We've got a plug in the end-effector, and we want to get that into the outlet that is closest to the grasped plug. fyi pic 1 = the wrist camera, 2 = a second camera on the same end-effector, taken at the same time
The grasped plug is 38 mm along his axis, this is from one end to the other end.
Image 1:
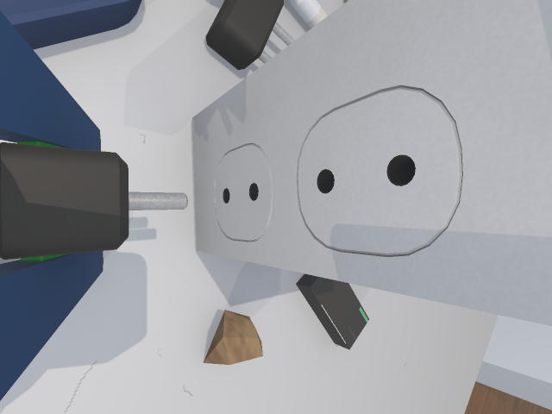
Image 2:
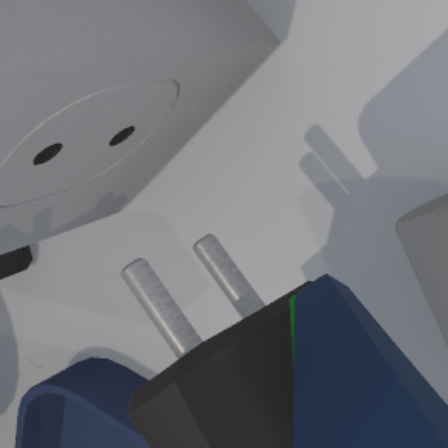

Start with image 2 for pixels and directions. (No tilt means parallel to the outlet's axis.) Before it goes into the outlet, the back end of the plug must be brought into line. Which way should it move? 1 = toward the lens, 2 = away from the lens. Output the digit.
2
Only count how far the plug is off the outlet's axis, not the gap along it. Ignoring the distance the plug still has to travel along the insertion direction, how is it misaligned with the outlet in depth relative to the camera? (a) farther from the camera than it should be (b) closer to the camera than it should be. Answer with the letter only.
b
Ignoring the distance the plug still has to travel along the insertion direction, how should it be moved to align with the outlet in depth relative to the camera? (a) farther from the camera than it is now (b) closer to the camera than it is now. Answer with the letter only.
a
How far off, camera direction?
3.0 mm too close to the camera.
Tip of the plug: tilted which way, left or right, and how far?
2.4° to the right
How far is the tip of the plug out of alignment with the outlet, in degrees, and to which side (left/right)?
2.4 degrees, right
